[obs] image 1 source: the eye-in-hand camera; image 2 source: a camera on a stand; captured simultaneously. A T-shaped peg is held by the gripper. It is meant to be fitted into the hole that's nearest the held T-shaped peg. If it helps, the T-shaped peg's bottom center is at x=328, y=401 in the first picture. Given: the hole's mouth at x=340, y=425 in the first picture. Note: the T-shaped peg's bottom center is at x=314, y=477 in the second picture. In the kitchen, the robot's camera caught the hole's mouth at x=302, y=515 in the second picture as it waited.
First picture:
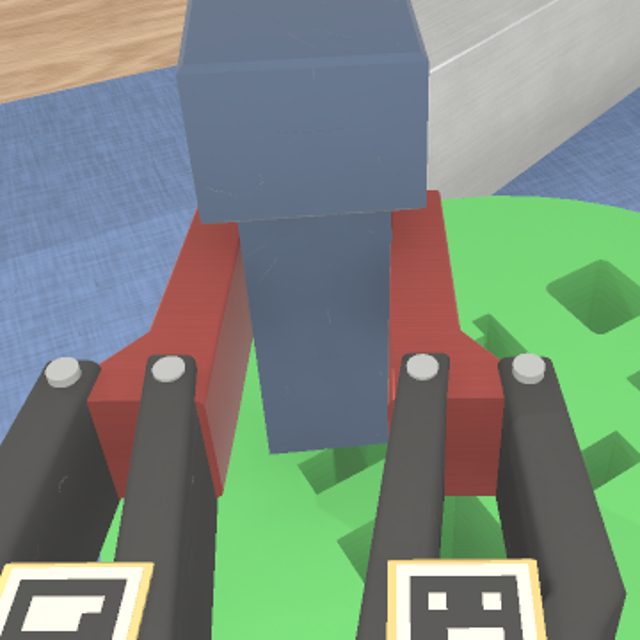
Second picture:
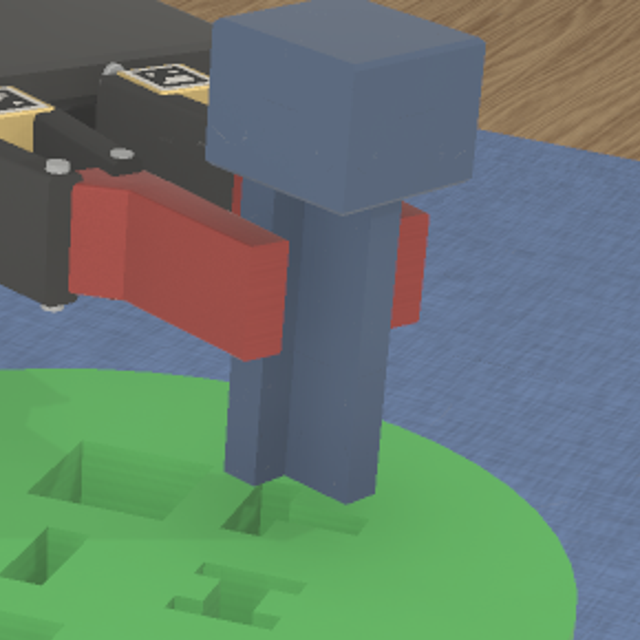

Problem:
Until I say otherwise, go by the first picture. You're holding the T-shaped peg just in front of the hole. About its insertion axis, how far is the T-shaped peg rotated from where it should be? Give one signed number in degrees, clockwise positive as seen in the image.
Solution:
+26°
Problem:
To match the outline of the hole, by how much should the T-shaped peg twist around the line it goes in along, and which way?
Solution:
Anticlockwise, 26°.
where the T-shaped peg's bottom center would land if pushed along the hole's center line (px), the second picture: x=311, y=513
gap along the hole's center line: 8 mm
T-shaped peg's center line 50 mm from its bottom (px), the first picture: x=315, y=218
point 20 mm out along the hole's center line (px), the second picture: x=308, y=423
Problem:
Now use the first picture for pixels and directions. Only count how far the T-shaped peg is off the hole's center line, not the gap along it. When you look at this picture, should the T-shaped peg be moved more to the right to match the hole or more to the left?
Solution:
right
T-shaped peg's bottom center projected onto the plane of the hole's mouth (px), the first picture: x=330, y=424
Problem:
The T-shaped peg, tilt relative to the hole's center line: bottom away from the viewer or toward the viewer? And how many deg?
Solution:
toward, 1°
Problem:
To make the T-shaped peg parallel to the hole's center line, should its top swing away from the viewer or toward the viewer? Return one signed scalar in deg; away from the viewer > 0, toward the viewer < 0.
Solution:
-1
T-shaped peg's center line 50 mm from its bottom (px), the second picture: x=333, y=240
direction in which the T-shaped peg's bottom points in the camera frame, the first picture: [0.00, 0.80, 0.60]
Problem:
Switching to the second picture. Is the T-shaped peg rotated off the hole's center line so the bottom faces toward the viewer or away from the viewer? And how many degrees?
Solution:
away, 1°
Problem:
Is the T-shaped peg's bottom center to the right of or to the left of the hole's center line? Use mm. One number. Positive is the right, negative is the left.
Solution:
2
